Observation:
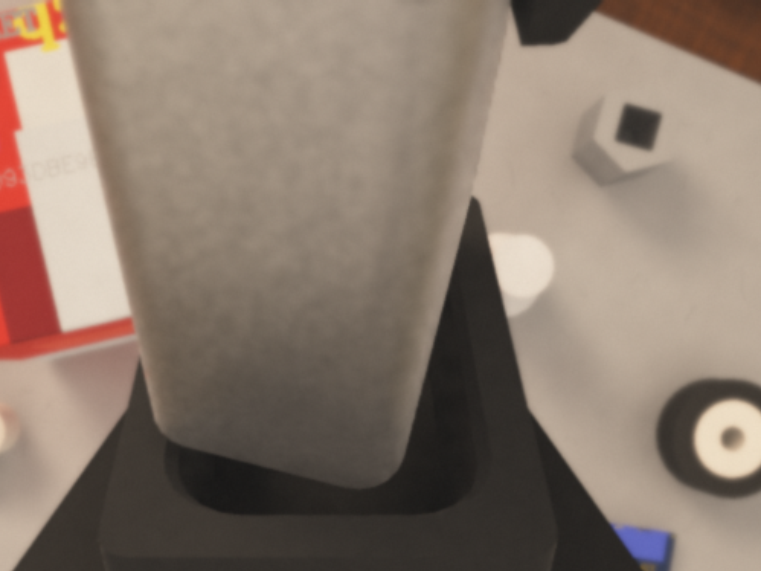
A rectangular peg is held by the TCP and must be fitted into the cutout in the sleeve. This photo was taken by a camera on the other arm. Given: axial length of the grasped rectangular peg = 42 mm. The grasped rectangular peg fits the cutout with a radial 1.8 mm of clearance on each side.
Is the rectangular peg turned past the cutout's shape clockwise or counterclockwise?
clockwise
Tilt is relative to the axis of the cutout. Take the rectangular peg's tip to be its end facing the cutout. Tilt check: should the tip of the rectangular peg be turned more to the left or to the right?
right
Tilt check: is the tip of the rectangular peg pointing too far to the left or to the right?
left
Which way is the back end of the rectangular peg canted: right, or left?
It's canted right.
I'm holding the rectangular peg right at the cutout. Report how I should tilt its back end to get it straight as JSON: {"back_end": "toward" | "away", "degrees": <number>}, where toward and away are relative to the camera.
{"back_end": "away", "degrees": 16}
